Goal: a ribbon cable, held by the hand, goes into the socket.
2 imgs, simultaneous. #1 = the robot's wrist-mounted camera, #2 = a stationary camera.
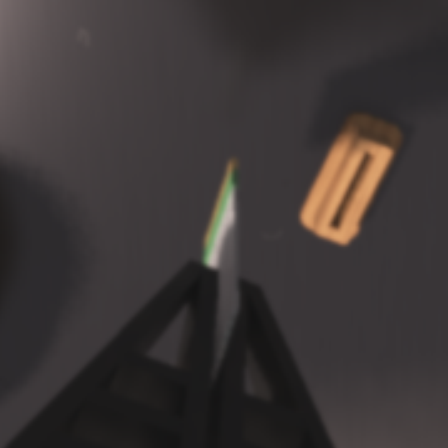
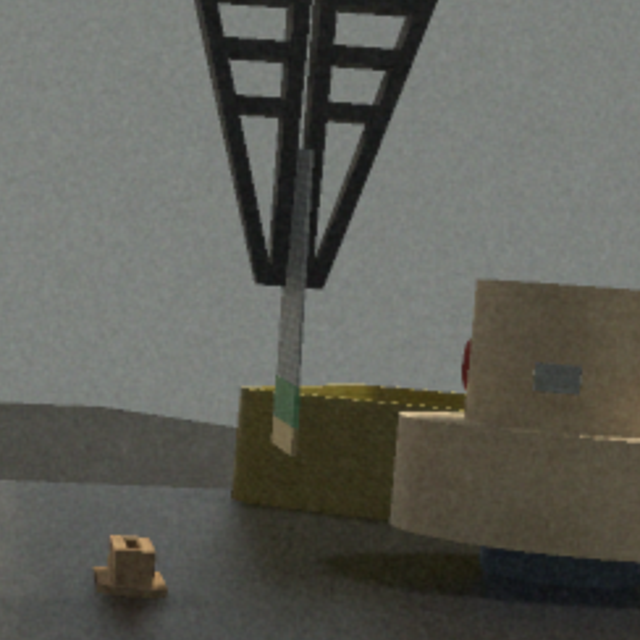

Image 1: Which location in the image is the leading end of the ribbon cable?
(221, 199)
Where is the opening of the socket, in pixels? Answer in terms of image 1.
(352, 191)
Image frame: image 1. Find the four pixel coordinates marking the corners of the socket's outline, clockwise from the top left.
(366, 152), (376, 156), (339, 230), (329, 226)
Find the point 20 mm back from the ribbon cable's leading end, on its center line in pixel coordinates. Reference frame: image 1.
(220, 262)
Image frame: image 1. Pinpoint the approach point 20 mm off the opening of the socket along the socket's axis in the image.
(359, 254)
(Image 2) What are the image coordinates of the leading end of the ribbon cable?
(284, 448)
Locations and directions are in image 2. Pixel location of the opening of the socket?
(132, 543)
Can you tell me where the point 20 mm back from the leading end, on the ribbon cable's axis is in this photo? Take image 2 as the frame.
(292, 311)
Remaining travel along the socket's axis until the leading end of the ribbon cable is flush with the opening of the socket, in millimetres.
15.2 mm
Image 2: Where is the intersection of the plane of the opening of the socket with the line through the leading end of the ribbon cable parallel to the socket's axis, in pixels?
(275, 553)
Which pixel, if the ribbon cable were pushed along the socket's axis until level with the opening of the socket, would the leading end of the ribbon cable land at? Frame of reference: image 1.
(227, 156)
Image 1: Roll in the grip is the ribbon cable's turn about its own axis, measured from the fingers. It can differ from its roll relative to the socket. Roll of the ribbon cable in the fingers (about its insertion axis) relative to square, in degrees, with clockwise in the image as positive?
-6°
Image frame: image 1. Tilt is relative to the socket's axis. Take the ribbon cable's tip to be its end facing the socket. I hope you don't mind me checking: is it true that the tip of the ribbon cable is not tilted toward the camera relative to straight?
Yes
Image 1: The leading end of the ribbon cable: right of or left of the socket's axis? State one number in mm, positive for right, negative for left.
-20.1
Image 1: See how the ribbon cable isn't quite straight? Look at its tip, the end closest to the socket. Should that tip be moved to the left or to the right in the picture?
Right
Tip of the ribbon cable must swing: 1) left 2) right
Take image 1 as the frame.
2
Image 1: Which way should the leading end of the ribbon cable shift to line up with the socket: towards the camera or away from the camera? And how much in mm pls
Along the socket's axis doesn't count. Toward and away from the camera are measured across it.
6.0 mm away
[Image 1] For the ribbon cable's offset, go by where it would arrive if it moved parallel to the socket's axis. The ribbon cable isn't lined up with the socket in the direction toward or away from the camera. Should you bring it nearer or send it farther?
Farther
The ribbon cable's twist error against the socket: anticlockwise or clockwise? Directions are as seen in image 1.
The twist error is anticlockwise.
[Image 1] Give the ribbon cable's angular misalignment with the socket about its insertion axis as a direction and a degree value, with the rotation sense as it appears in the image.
anticlockwise 6 deg
